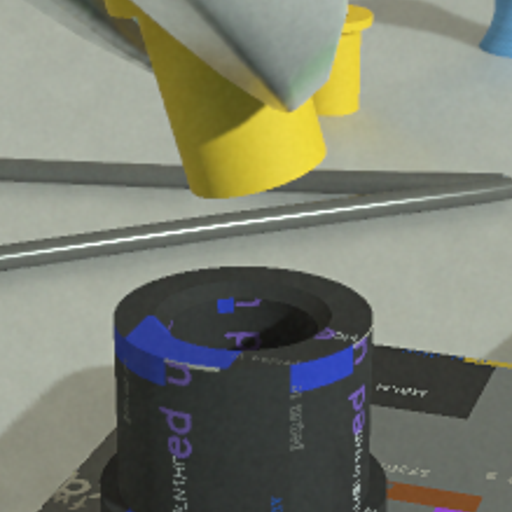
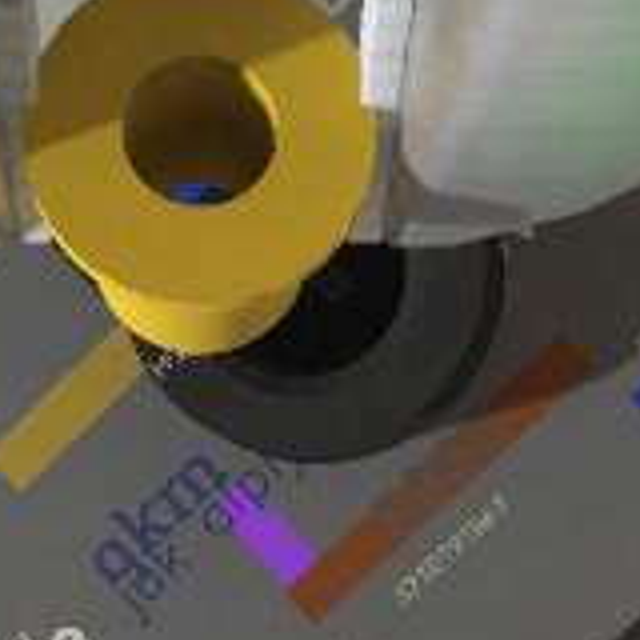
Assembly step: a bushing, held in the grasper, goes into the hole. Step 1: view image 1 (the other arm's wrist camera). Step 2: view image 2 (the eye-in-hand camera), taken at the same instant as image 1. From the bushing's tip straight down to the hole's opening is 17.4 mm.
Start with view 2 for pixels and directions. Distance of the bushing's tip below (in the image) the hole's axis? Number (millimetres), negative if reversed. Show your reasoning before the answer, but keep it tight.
Tip at (199, 248), hole at (299, 270)
Gap along the axis ≈ 17.4 mm
Pushed straight in, it lands at (231, 259)
Its miss has a component of 11.8 px up in the image
Scale that way ≈ 13.9 px/mm
Offset = 11.8 / 13.9 = 0.8 mm
Answer: -0.8
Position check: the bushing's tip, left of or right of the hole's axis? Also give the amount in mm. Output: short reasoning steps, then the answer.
Tip at (199, 248), hole at (299, 270)
Gap along the axis ≈ 17.4 mm
Pushed straight in, it lands at (231, 259)
Its miss has a component of 68.4 px left
Scale that way ≈ 13.63 px/mm
Offset = 68.4 / 13.63 = 5.0 mm
Answer: Left, 5.0 mm
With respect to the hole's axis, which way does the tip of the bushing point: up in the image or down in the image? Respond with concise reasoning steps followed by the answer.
Tip at (199, 248)
20 mm back along its center line: (199, 137)
If it were straight, that would be at (150, 230)
The difference has a component of 92.9 px up in the image
At about 19.26 px/mm, that's 92.9 / 19.26 = 4.8 mm
Its rear end leans asin(4.8 / 20) = 14° that way, so its tip points down in the image
Answer: Down
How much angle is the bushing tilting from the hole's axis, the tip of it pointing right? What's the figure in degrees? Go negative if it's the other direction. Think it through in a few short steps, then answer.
Tip at (199, 248)
20 mm back along its center line: (199, 137)
If it were straight, that would be at (150, 230)
The difference has a component of 47.5 px right
At about 18.65 px/mm, that's 47.5 / 18.65 = 2.5 mm
Its rear end leans asin(2.5 / 20) = 7° that way, so its tip points left
Answer: -7
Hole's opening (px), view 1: (243, 314)
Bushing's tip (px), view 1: (258, 169)
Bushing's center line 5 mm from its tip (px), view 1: (244, 121)
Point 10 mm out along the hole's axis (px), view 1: (242, 223)
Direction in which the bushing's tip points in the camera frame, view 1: [0.29, 0.89, 0.36]
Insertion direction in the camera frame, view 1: [0.01, 0.92, 0.39]
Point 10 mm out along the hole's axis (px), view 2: (287, 265)
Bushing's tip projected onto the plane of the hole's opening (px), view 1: (257, 333)
